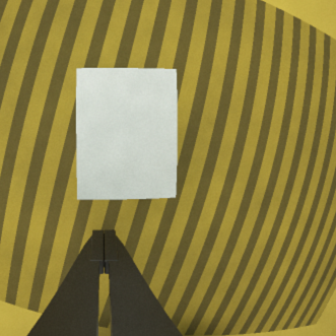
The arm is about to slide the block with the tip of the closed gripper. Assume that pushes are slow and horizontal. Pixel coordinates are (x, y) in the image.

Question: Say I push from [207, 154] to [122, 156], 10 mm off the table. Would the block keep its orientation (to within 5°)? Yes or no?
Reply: No
